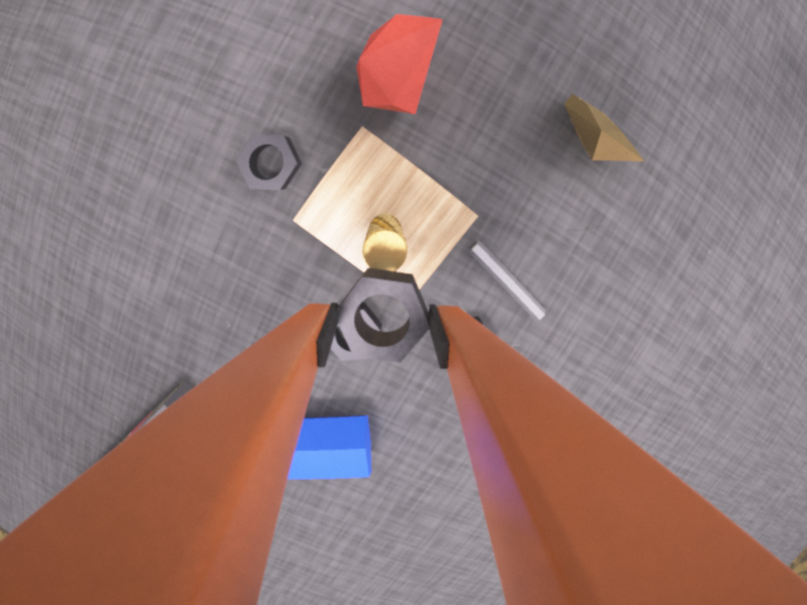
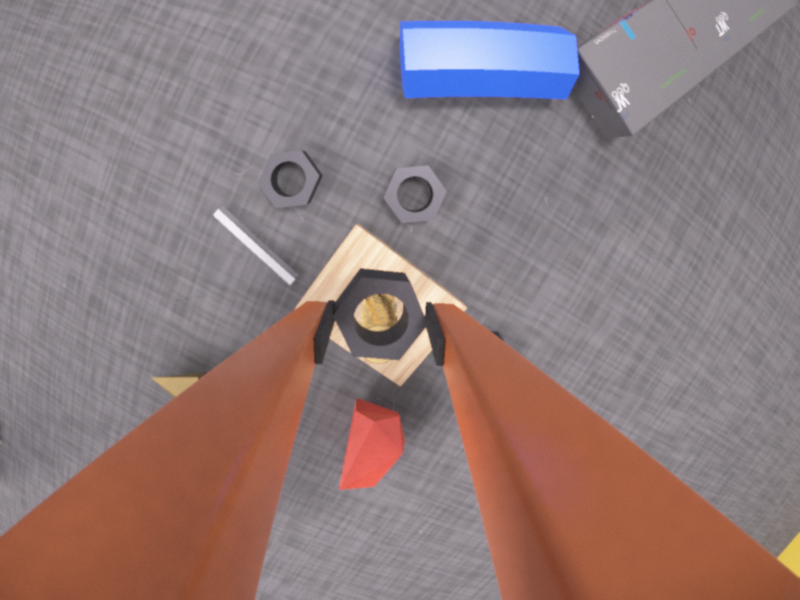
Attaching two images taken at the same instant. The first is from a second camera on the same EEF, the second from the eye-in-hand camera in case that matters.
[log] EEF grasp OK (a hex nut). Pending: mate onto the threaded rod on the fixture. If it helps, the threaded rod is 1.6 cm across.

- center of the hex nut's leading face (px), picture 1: [385, 307]
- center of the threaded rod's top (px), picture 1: [384, 252]
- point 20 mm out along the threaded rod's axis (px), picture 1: [384, 264]
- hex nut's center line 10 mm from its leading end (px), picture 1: [382, 317]
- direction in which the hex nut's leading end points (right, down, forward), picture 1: [0.04, -0.29, 0.96]
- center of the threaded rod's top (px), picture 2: [378, 345]
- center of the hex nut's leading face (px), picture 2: [378, 307]
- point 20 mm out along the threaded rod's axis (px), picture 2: [378, 368]
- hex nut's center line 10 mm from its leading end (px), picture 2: [380, 316]
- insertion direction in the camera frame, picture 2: [-0.04, -0.28, 0.96]
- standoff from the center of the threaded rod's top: 8 mm
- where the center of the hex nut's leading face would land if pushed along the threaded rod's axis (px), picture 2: [378, 300]
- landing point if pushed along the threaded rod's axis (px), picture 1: [385, 300]
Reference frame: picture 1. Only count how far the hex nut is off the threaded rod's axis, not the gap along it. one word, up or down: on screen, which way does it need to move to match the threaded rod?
up
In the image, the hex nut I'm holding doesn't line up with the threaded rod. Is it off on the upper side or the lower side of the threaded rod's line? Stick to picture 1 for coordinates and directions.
lower
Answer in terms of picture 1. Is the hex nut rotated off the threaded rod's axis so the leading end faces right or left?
right
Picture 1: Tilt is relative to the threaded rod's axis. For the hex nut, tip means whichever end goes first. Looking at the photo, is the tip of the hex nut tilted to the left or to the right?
To the right.
